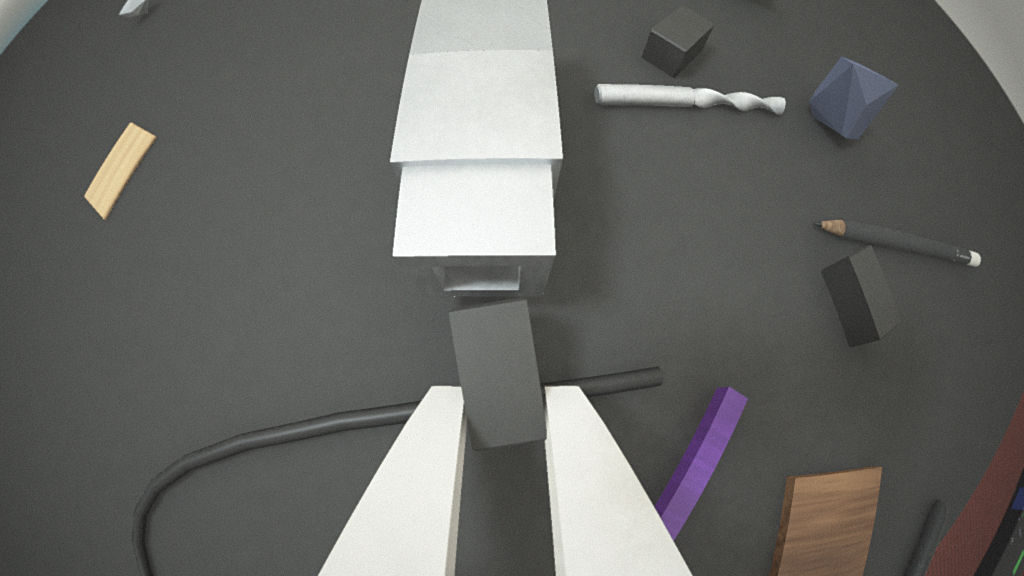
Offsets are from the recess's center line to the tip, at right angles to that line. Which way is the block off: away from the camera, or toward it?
away
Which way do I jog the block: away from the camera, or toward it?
toward
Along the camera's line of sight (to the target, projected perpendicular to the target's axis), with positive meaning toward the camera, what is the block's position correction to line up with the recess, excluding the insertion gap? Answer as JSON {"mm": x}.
{"mm": 5.5}
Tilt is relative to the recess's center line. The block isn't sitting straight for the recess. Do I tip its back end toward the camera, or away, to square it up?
Toward
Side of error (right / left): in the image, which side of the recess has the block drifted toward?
Right
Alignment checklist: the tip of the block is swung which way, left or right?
left
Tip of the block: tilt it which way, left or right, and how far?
10° to the right
